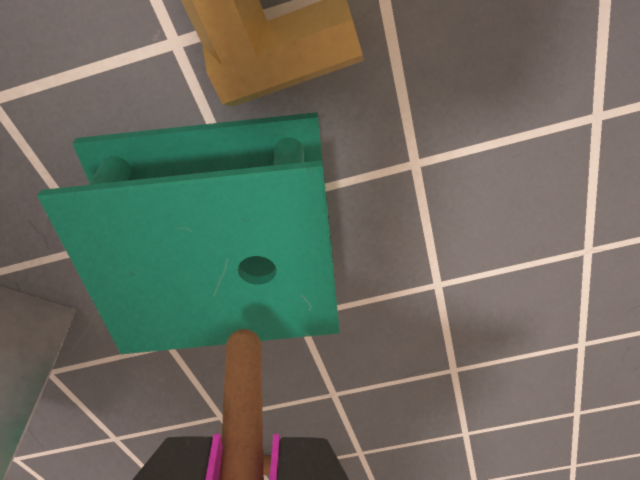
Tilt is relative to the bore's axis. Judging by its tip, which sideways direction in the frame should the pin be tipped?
Right
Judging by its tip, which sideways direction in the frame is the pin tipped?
Left
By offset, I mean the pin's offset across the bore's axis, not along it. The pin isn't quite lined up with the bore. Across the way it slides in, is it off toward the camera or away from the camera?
away
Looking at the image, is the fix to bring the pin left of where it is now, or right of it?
The fix is to bring it right.
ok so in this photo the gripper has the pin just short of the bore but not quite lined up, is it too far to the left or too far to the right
too far to the left
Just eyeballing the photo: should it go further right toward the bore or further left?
It should go further right.
